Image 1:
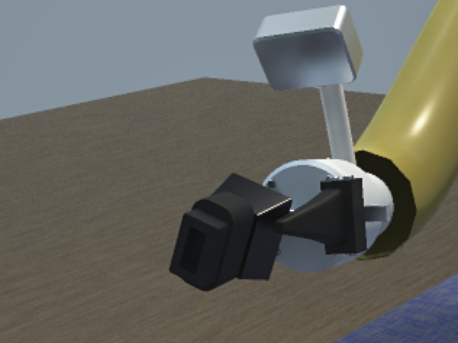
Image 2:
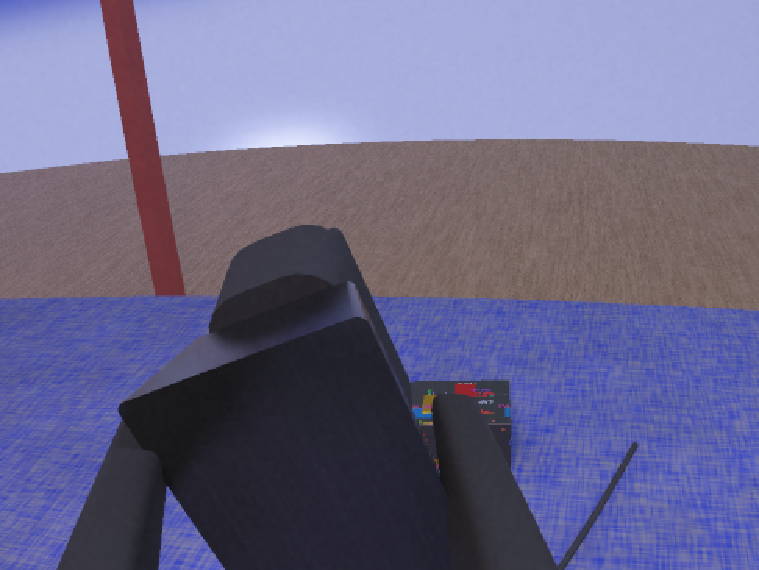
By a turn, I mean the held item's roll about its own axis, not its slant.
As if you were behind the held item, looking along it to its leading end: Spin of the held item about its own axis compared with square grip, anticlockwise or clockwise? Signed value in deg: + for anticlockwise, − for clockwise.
+25
